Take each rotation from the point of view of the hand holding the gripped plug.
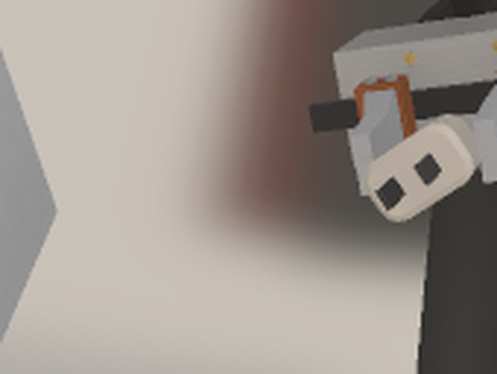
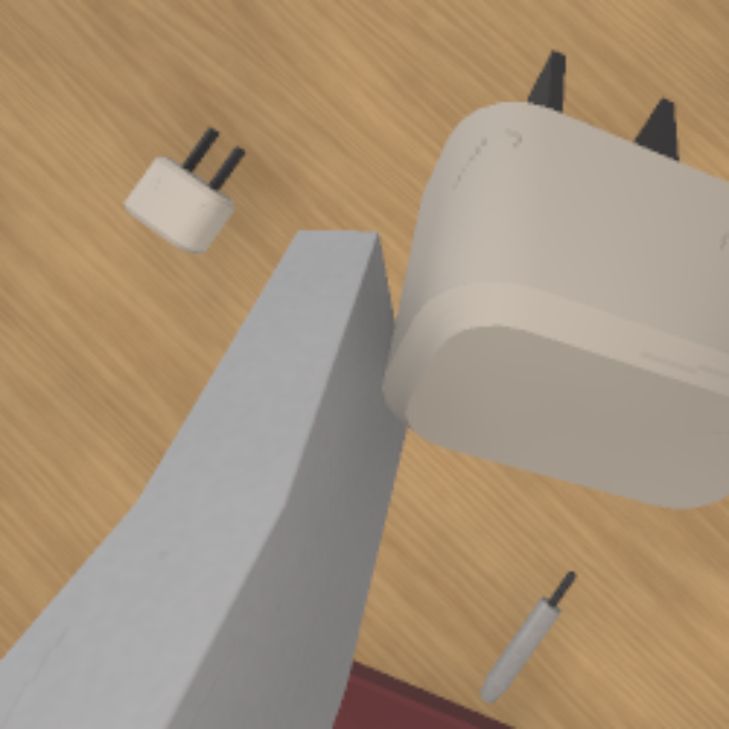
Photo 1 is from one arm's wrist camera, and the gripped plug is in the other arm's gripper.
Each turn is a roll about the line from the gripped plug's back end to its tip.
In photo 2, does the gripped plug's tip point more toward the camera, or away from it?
away
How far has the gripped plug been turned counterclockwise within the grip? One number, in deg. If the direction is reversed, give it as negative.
-26
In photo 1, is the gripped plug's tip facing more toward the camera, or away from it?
toward
